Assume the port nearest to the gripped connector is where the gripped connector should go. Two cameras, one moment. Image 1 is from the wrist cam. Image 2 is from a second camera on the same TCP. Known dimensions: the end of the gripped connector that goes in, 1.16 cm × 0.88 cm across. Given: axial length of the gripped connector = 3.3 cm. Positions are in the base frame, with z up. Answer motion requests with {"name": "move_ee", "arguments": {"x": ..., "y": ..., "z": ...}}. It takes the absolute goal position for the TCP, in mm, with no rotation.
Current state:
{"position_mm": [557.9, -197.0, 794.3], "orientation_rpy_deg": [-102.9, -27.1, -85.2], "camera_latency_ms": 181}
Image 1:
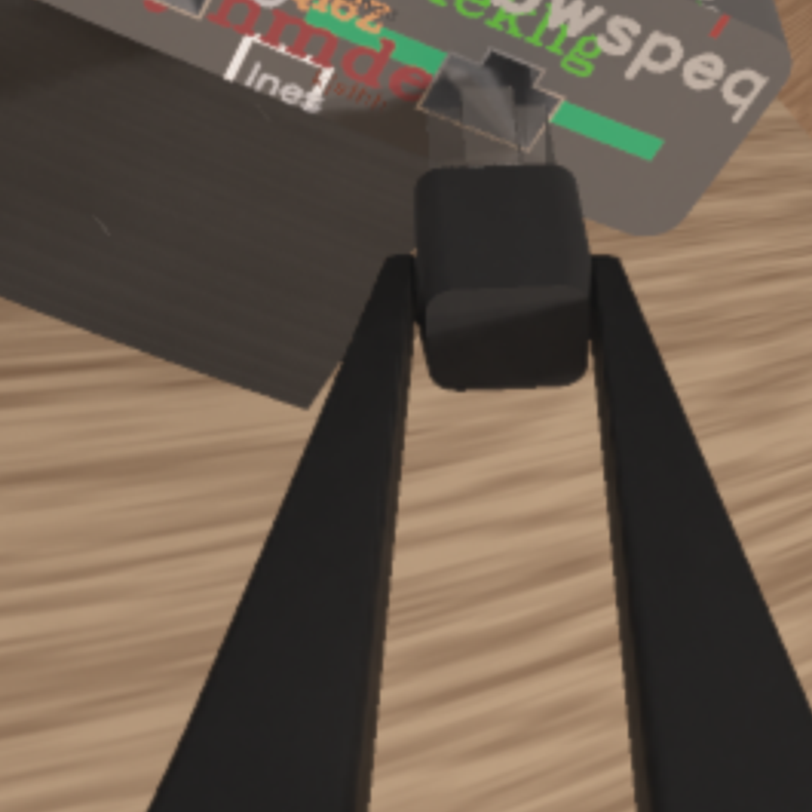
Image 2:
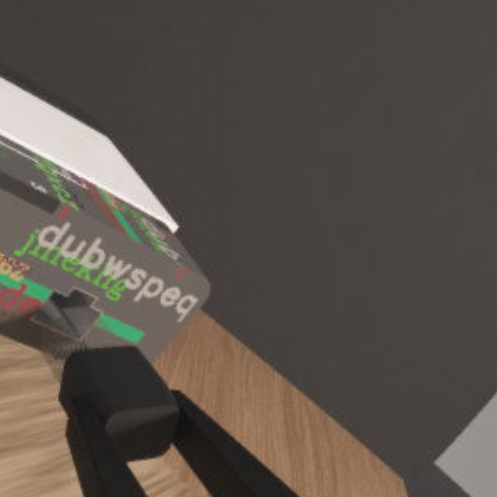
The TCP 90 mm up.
{"name": "move_ee", "arguments": {"x": 557.9, "y": -197.0, "z": 884.3}}
